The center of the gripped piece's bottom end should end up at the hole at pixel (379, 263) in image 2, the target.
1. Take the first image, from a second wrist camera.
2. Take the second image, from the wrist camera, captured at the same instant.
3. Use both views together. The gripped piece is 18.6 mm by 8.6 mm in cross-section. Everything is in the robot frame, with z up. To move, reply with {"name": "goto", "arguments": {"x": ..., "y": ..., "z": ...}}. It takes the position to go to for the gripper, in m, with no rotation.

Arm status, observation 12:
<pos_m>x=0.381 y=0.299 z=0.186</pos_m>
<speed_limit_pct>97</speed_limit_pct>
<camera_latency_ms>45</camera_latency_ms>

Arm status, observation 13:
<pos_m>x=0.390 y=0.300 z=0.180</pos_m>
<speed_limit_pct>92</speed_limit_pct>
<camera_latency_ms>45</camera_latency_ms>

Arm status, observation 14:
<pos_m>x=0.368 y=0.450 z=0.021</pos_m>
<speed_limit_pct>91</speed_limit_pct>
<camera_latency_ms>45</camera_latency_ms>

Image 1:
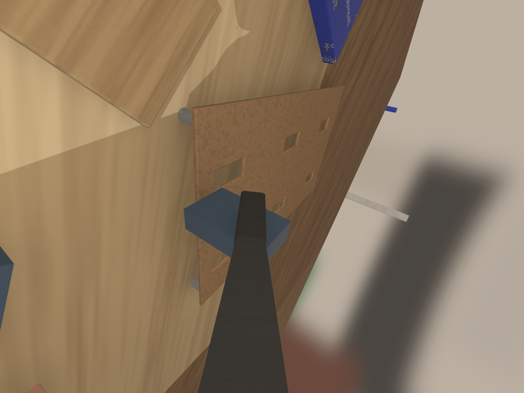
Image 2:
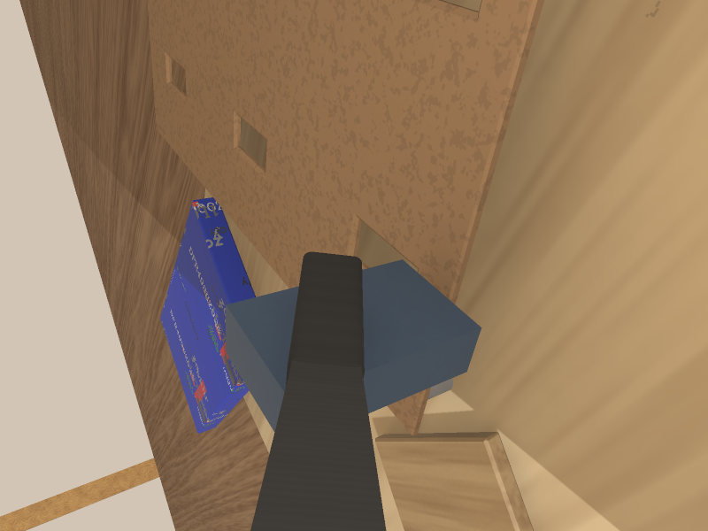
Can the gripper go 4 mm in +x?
{"name": "goto", "arguments": {"x": 0.372, "y": 0.450, "z": 0.021}}

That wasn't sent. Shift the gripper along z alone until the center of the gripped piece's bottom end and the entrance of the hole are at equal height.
{"name": "goto", "arguments": {"x": 0.368, "y": 0.450, "z": 0.016}}
